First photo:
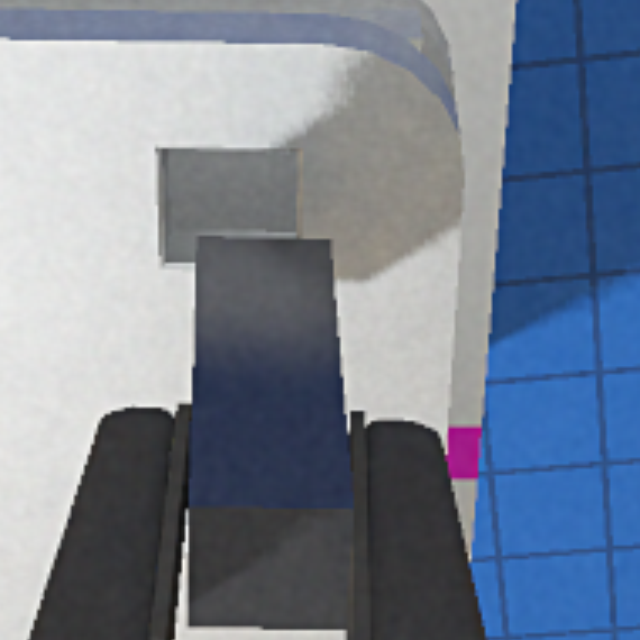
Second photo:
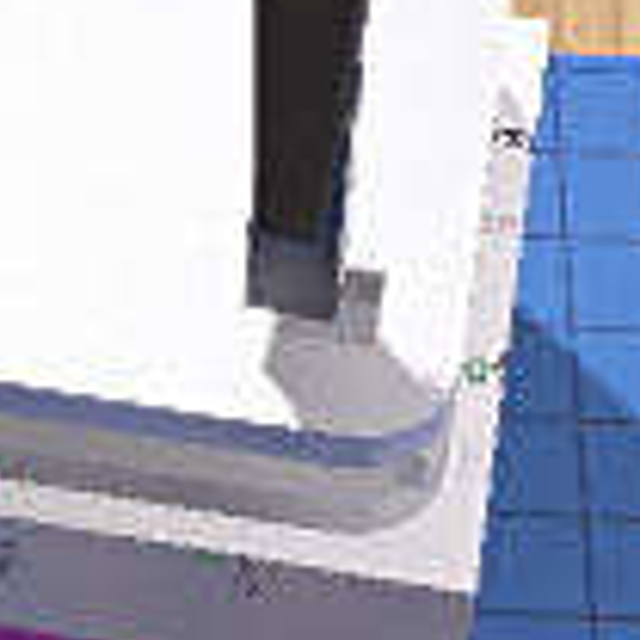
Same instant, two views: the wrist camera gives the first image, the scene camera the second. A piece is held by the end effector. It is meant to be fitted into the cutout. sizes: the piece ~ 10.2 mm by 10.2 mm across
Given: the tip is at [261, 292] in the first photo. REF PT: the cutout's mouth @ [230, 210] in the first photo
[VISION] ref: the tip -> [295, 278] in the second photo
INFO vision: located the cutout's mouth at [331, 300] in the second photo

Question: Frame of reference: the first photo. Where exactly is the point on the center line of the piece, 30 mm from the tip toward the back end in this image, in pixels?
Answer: [268, 560]
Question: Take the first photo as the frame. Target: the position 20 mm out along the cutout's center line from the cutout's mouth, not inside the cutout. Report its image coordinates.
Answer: [216, 360]
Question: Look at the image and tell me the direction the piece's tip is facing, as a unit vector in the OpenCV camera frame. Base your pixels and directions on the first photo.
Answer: [-0.01, -0.52, 0.85]
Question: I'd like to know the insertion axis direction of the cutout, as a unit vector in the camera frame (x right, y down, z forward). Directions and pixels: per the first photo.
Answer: [0.04, -0.52, 0.86]
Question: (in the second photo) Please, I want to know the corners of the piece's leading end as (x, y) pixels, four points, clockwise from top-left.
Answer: [257, 234], [349, 250], [334, 323], [241, 306]
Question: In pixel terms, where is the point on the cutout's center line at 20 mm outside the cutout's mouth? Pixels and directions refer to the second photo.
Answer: [344, 174]
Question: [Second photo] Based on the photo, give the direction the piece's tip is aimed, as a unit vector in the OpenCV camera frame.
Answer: [-0.02, 0.78, 0.62]
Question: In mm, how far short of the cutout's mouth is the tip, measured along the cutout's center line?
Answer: 6 mm
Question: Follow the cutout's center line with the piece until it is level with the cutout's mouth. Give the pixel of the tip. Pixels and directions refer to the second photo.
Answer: [292, 313]
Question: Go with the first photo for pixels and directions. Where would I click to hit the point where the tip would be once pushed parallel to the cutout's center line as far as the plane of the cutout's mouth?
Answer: [263, 253]
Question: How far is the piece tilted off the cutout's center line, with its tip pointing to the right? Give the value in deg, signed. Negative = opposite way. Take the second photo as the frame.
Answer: +0.4
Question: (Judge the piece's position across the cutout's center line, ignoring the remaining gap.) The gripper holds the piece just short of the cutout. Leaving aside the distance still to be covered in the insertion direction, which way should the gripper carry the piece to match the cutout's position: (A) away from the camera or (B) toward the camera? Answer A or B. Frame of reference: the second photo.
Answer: A
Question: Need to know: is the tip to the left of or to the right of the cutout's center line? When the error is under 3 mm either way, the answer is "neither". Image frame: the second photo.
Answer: left
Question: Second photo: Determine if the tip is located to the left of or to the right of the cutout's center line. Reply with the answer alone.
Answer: left
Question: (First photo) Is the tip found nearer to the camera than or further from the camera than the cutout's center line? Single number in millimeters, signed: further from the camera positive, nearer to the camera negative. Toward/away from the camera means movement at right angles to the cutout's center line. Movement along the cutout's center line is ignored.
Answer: +4
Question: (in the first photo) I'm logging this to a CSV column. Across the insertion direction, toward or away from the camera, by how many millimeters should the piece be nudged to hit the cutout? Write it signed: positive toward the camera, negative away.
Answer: 4
